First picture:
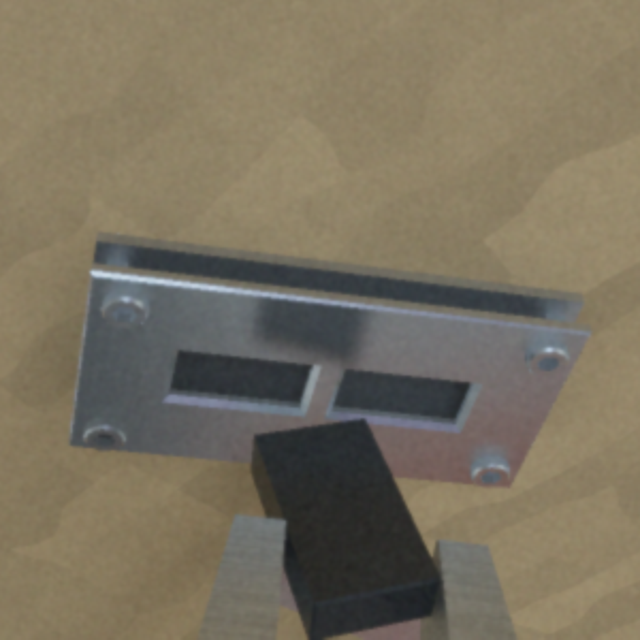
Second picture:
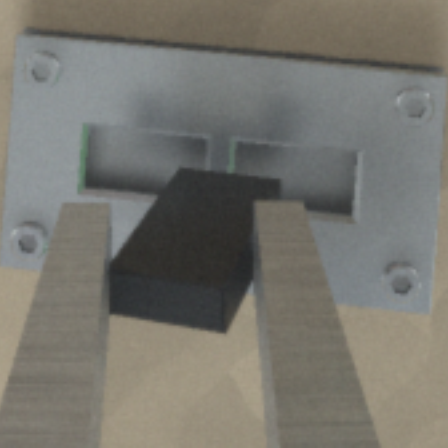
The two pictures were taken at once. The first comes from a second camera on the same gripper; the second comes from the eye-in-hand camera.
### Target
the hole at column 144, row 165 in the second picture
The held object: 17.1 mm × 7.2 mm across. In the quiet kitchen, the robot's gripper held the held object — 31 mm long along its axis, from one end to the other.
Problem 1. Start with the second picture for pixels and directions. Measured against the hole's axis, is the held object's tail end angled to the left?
Yes
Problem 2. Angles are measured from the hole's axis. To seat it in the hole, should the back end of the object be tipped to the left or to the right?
right
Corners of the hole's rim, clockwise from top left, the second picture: [87, 127], [207, 139], [202, 202], [82, 190]
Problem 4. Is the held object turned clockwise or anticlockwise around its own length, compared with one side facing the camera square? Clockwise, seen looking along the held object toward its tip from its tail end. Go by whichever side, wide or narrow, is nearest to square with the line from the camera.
Anticlockwise
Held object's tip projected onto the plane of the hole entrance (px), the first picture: [306, 390]
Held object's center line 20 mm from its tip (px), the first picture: [349, 546]
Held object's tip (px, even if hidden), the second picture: [231, 192]
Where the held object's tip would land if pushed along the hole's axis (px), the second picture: [233, 174]
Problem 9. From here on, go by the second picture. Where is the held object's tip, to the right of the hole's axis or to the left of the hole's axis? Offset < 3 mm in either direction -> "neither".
Right
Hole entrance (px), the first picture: [402, 401]
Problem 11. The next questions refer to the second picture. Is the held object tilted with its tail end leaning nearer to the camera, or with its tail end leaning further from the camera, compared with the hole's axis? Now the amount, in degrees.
15° further
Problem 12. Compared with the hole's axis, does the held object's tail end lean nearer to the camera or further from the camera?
Further
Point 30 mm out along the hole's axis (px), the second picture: [118, 226]
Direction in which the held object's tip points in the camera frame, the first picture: [-0.32, -0.48, 0.82]
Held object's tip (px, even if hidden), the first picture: [307, 442]
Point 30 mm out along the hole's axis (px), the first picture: [419, 578]
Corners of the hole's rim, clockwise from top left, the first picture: [345, 372], [475, 386], [456, 429], [330, 415]
